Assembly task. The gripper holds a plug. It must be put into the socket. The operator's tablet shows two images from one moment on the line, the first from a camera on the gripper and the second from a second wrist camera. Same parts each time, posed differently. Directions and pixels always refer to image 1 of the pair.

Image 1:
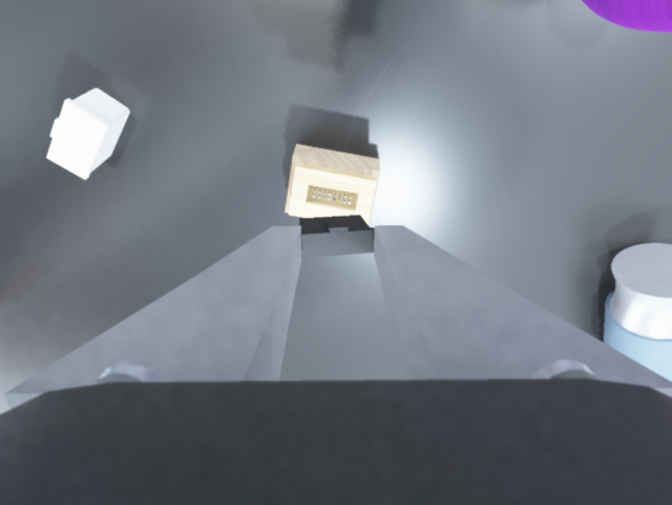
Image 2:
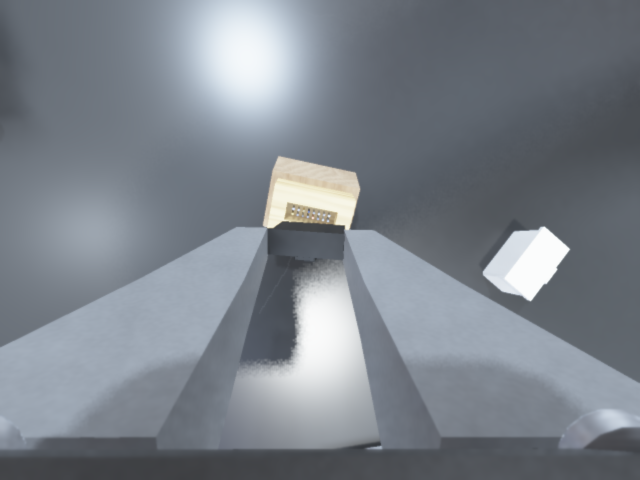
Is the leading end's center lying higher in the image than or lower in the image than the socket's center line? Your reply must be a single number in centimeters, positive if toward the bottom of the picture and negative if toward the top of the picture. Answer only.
0.3

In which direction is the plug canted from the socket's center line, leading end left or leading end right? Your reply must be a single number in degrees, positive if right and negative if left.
-10

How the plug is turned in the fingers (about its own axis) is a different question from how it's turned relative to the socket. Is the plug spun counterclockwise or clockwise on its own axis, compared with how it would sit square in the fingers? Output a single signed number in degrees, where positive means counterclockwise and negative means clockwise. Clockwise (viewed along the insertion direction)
-1

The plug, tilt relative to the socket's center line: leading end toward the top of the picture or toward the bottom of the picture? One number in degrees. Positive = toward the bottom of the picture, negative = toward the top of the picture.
-6
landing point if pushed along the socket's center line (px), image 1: [330, 205]

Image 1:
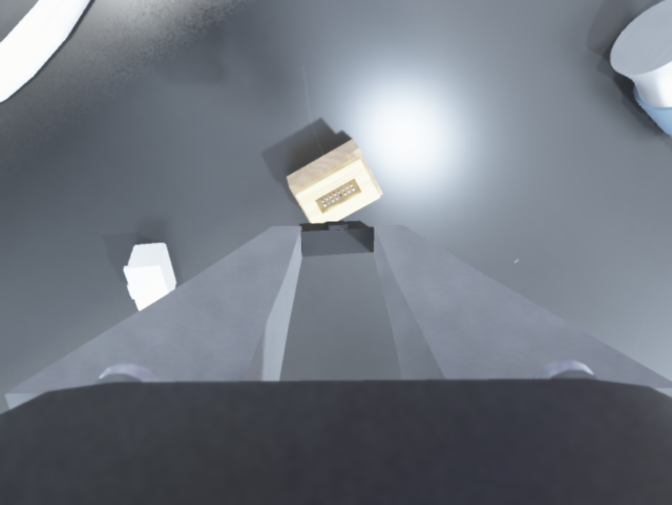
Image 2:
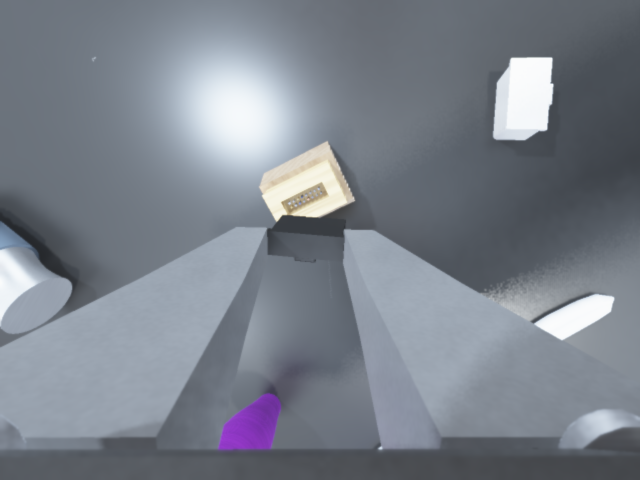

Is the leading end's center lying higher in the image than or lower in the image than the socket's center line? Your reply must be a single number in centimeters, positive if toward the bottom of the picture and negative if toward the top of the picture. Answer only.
0.2

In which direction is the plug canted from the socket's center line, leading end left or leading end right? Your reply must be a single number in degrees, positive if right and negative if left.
-8

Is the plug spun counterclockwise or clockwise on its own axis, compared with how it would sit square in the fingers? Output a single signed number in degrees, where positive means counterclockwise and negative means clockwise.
1

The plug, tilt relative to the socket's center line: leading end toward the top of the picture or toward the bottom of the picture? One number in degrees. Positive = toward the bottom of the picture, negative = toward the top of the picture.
5
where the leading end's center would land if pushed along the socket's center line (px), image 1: [326, 202]

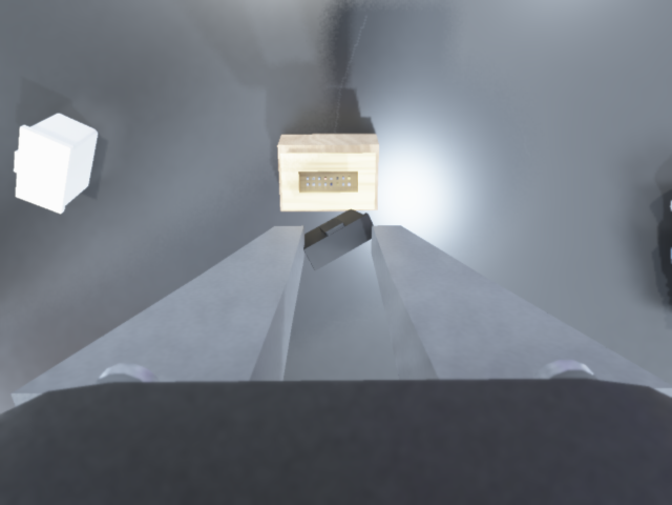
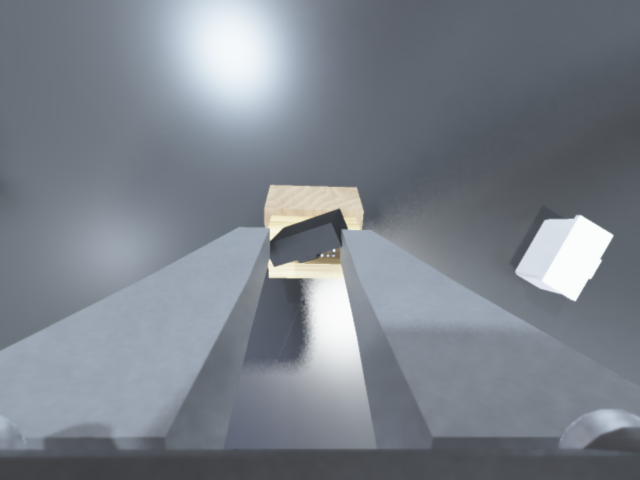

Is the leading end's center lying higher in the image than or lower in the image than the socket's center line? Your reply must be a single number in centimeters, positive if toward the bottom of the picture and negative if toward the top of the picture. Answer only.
1.4

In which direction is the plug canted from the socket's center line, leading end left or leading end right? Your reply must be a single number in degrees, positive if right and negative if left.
-16

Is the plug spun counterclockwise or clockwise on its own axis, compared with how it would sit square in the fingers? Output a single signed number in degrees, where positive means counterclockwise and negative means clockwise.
26

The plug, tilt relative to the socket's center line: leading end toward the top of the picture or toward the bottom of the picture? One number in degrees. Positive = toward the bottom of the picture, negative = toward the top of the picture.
1
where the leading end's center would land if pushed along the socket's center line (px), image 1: [329, 224]
